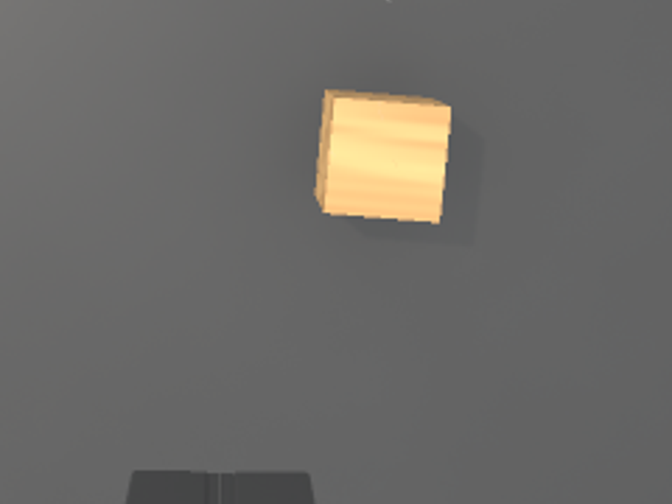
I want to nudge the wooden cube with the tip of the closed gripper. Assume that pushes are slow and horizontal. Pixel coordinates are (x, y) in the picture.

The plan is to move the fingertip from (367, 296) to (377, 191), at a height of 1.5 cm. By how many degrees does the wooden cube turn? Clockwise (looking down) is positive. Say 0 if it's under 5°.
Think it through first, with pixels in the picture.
In the picture, it goes mostly up.
The center of mass is at (379, 153).
The push's line passes through the center of mass.
Pushing up, through the center of mass, slides it with almost no turn.
Answer: 0
